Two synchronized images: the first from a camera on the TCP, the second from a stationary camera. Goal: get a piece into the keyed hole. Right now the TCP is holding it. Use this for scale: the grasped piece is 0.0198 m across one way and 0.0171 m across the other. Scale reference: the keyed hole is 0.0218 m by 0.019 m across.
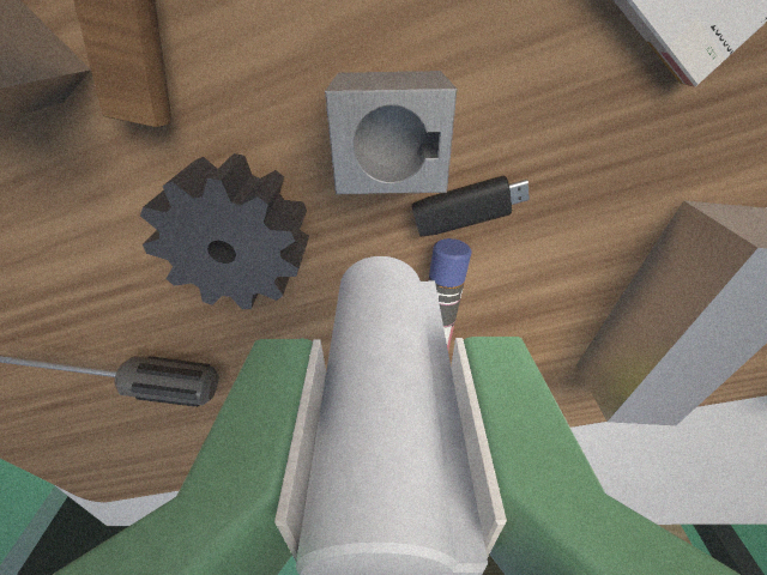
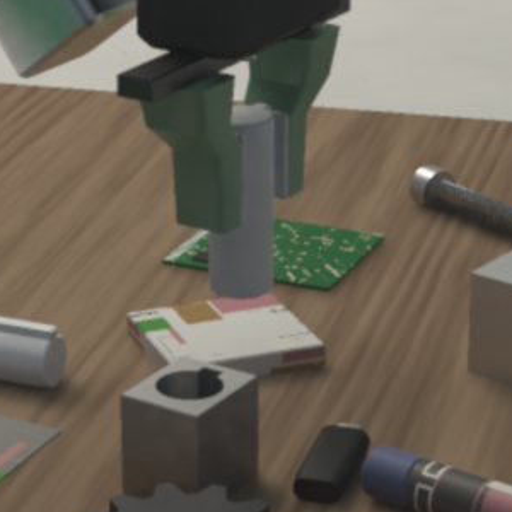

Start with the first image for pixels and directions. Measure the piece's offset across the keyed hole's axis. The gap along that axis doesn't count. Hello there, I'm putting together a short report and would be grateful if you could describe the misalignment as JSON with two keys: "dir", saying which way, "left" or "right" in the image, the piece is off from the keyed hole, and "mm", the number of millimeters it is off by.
{"dir": "left", "mm": 3}

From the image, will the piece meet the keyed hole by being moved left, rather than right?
No

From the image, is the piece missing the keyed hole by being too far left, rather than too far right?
Yes

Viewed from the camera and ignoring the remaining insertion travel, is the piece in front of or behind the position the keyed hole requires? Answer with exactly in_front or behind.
behind

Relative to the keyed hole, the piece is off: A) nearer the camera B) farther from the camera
B
